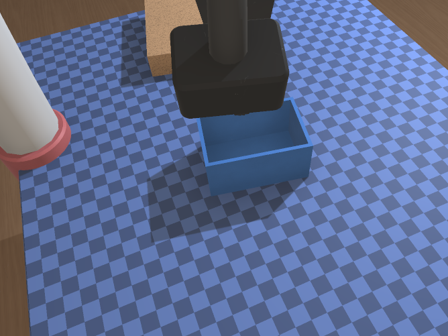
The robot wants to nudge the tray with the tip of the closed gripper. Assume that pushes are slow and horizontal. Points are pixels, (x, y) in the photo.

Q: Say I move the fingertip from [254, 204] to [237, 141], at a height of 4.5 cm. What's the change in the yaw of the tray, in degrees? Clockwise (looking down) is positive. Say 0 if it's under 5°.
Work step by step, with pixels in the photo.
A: In the photo, it goes mostly up.
The center of mass is at [252, 148]. Projected to the push's height, it's at [252, 136].
The push's line passes left of the center of mass.
Pushing up, left of the center of mass, turns it clockwise.
Answer: 20
